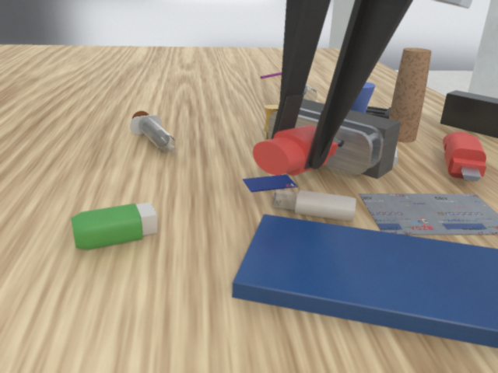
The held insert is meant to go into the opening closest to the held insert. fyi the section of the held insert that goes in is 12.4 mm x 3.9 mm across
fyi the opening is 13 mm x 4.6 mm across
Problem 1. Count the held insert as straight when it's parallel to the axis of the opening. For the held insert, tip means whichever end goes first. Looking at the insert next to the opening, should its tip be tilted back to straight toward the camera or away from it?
Its tip should be tilted back toward the camera.

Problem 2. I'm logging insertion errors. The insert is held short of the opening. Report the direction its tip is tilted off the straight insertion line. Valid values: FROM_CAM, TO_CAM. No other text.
FROM_CAM

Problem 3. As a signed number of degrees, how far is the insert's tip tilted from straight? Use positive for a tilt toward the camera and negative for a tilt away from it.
-6°

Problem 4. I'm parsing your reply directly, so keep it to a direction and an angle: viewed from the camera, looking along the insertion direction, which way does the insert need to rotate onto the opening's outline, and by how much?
counterclockwise 8°

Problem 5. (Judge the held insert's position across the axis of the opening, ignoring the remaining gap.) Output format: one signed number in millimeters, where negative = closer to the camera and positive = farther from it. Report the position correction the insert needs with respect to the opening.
4.1

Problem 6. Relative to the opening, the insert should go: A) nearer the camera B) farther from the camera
B

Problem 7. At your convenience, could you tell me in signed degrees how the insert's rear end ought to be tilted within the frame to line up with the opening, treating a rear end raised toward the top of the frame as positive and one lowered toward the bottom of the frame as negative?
-4°

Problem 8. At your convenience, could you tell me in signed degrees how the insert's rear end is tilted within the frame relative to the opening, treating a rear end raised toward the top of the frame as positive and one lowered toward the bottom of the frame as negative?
+4°

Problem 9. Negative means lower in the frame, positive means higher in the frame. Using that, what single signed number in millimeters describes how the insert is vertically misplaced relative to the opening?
+2.0 mm

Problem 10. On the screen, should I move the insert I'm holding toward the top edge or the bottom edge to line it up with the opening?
bottom
